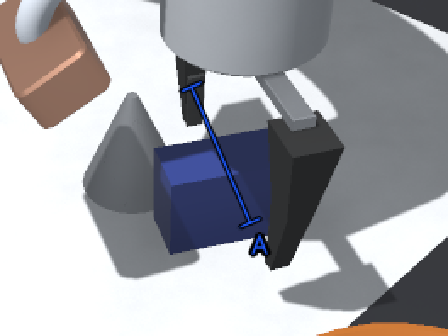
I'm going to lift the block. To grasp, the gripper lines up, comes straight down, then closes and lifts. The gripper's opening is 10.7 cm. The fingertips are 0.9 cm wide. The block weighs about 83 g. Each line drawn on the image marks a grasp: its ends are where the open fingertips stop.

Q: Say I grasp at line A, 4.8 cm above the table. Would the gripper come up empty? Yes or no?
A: Yes
